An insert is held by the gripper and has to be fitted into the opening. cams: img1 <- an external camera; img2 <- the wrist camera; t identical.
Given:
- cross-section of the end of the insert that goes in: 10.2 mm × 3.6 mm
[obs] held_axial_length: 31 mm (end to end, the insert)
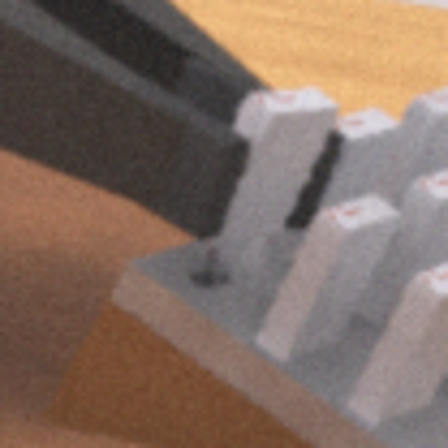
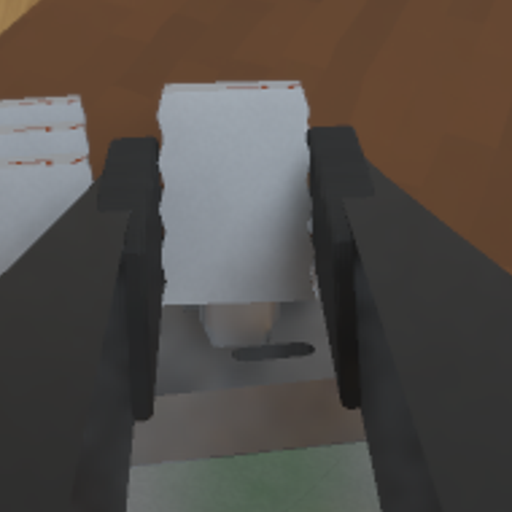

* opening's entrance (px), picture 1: (209, 277)
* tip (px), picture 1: (220, 256)
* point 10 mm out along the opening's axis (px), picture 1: (232, 228)
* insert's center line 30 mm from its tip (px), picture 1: (292, 106)
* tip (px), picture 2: (240, 342)
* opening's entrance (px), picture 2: (273, 351)
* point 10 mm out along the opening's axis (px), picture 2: (270, 269)
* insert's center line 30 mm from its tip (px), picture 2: (232, 96)
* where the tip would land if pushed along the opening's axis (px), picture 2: (240, 361)
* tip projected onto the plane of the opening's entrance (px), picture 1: (214, 267)
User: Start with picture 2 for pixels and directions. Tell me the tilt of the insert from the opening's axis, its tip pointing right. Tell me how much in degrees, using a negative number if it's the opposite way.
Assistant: 0
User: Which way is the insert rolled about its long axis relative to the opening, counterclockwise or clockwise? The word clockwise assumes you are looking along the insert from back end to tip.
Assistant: clockwise
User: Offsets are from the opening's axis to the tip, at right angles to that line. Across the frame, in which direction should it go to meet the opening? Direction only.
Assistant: right
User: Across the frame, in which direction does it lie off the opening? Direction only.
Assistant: left
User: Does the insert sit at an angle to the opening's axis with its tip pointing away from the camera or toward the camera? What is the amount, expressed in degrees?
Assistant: 0 deg
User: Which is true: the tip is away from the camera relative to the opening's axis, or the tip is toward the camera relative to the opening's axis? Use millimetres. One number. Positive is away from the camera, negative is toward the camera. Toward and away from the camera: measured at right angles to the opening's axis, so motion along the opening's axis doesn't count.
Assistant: -2
